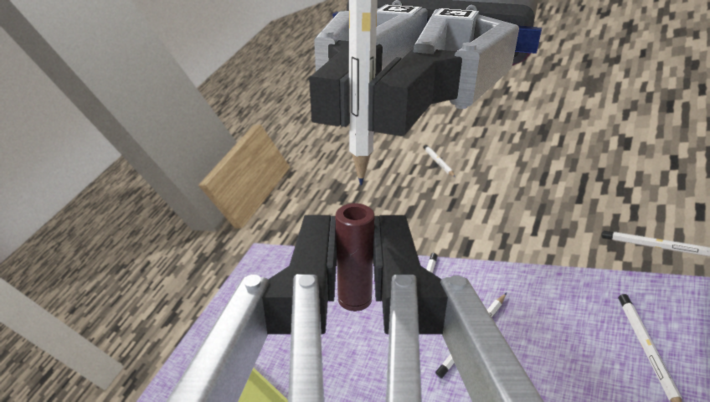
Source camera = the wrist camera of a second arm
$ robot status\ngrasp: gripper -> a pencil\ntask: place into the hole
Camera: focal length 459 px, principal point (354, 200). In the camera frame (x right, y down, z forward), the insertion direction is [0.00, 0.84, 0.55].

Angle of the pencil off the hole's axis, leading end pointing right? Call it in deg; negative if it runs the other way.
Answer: 0
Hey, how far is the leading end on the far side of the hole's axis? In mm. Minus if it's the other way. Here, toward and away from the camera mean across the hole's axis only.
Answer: 5.5
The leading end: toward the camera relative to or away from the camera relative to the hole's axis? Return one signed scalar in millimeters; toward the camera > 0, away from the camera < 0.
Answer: -5.5
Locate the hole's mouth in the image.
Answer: (355, 213)
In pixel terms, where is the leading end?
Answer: (361, 184)
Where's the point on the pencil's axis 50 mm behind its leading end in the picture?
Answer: (362, 28)
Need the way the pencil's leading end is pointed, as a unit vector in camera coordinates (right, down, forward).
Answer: [0.00, 0.84, 0.55]
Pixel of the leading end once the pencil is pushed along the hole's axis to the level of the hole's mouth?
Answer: (360, 204)
